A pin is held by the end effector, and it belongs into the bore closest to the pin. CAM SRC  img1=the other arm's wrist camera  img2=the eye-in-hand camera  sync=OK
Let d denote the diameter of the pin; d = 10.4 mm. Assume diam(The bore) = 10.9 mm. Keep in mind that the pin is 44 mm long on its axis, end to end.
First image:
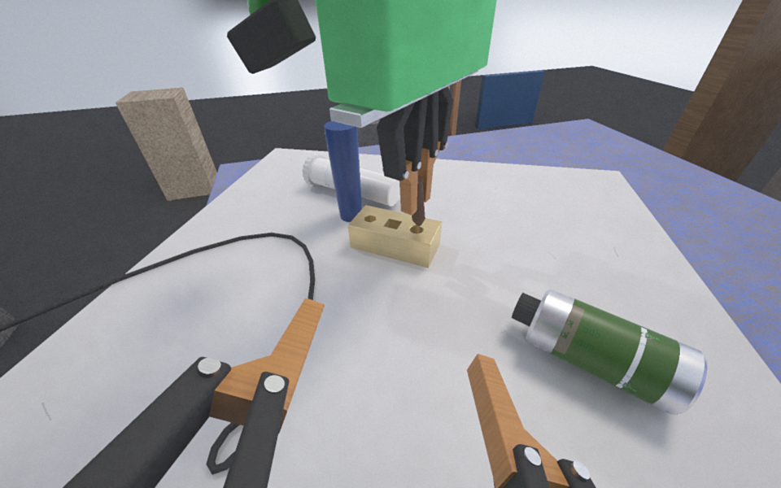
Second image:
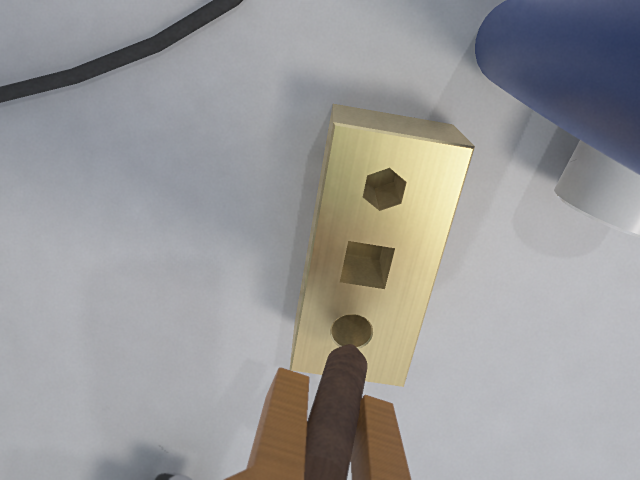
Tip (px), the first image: (419, 224)
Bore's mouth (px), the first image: (416, 229)
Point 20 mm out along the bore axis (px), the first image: (417, 208)
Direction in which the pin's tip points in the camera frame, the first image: [0.13, 0.67, 0.73]
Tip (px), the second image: (350, 351)
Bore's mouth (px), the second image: (351, 332)
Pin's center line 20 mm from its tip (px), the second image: (338, 398)
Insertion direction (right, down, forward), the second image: [0.02, -0.42, 0.91]
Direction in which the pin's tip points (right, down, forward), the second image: [0.19, -0.34, 0.92]
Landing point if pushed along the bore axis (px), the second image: (349, 338)
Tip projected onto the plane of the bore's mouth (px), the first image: (418, 229)
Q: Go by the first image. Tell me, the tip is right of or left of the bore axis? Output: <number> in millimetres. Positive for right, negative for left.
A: 2
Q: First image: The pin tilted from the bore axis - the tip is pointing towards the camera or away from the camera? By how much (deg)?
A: 9 deg away
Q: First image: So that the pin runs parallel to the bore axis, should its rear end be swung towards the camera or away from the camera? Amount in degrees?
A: 9 deg away
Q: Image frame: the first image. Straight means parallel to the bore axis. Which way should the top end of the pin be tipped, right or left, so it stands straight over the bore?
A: It should be tipped right.
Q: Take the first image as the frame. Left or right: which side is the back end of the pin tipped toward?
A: Left
